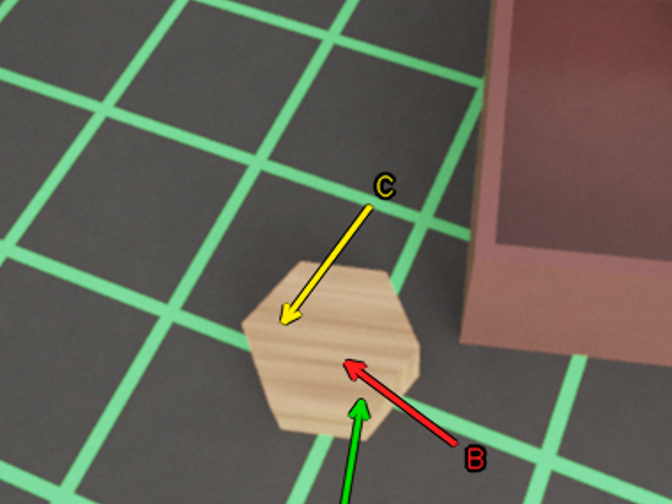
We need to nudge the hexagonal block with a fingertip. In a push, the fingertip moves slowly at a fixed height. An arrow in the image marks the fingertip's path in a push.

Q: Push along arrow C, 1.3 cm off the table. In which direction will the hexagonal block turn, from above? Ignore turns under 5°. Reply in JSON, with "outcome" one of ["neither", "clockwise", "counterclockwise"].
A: {"outcome": "counterclockwise"}
